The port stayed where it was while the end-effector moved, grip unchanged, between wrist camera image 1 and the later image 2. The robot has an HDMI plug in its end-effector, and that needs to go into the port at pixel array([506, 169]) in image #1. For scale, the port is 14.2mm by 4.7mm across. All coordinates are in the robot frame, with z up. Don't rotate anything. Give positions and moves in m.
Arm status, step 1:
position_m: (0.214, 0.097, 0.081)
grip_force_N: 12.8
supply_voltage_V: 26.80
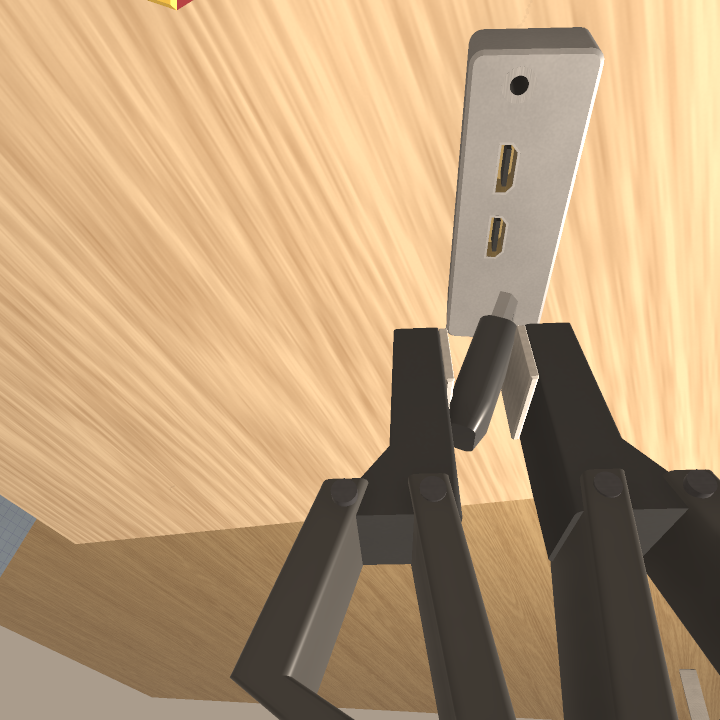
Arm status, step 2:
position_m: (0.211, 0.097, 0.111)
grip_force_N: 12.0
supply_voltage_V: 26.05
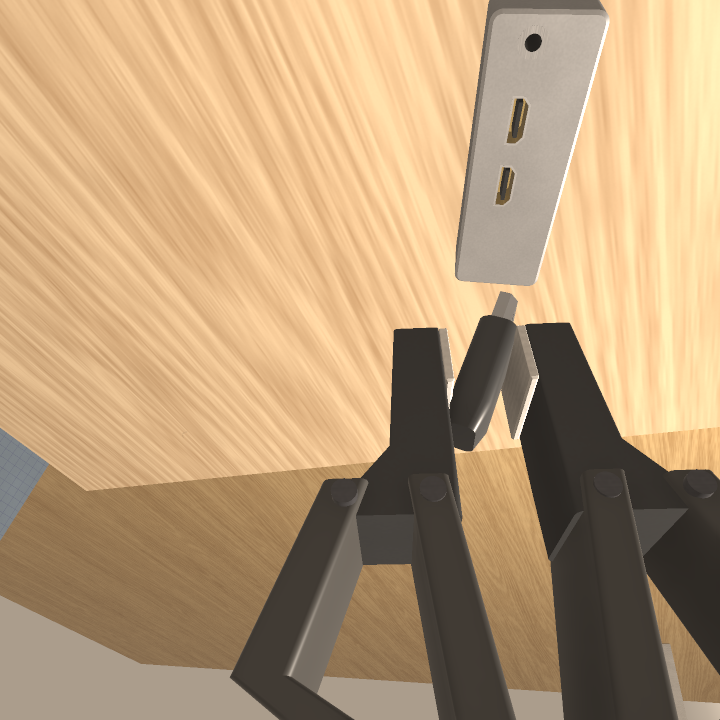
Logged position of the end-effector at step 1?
(0.214, 0.097, 0.081)

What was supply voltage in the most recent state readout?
26.05 V

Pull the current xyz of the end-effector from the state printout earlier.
(0.211, 0.097, 0.111)
